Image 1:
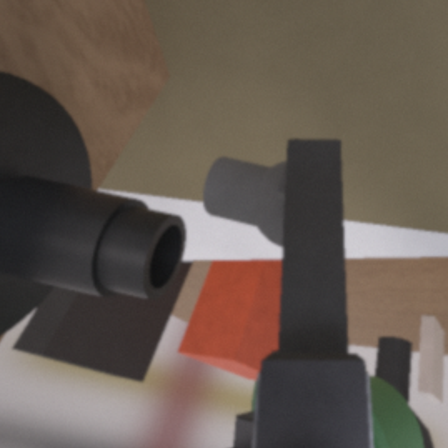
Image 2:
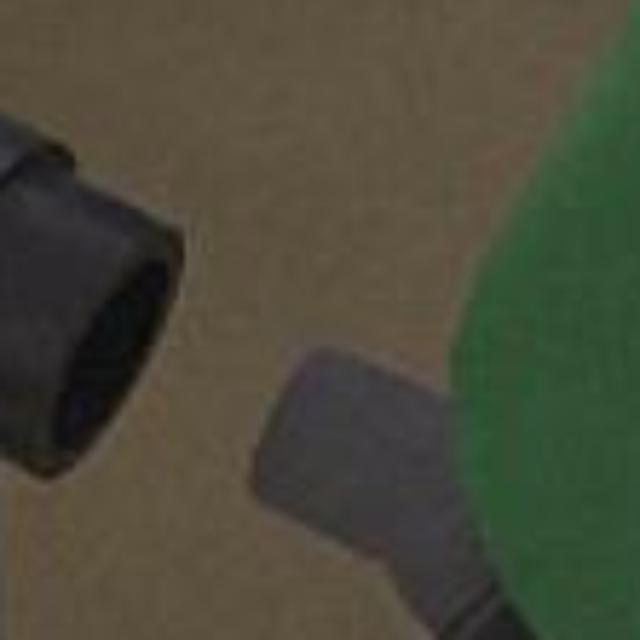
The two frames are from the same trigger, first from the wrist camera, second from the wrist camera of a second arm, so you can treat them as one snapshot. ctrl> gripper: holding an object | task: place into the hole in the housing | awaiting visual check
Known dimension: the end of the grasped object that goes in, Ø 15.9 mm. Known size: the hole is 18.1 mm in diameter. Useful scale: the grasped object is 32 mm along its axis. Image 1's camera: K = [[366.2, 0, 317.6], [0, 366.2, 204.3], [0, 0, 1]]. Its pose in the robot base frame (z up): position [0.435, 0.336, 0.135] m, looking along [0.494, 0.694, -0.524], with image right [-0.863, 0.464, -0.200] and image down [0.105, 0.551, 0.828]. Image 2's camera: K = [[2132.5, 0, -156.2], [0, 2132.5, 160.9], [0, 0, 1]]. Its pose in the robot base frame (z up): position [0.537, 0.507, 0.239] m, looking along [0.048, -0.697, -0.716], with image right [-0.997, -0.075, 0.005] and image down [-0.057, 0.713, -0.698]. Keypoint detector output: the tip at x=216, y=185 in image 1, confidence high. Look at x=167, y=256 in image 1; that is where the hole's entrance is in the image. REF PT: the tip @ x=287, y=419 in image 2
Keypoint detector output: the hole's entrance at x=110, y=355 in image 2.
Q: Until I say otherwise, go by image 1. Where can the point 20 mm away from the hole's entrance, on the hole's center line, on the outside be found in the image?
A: x=236, y=271
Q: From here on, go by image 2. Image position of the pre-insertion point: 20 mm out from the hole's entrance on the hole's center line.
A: x=328, y=474
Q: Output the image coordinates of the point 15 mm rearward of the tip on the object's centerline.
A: x=444, y=495
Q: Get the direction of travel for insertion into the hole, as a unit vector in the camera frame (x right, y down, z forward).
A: [-0.80, -0.43, 0.41]
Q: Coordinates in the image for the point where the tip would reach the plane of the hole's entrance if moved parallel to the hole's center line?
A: x=181, y=362
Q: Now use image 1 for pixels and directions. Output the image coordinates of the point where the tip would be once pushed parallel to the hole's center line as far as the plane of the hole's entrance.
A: x=176, y=177
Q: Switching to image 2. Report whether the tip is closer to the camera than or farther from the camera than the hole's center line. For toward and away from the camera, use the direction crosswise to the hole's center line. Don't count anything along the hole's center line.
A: Farther
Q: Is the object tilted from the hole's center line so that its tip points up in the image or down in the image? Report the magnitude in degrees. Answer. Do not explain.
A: Down, 2°
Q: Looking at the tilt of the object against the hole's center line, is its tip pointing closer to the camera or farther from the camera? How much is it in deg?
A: Farther, 1°
